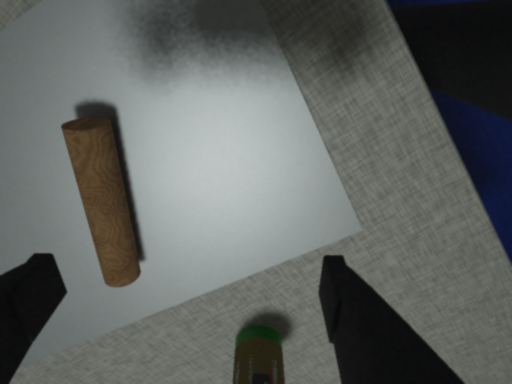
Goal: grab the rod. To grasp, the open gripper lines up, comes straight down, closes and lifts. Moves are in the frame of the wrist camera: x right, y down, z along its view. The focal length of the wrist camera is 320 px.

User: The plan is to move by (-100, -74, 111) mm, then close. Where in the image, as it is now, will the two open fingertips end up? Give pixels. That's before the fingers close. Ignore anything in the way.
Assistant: (17, 134) and (154, 135)

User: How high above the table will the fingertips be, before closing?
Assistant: 6 mm

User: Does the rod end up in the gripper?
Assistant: Yes

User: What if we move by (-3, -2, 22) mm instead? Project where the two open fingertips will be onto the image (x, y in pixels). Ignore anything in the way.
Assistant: (82, 256) and (303, 258)

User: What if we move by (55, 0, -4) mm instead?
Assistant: (199, 275) and (466, 277)

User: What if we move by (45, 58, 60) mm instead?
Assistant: (202, 347) and (376, 348)

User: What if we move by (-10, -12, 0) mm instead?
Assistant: (34, 242) and (293, 243)
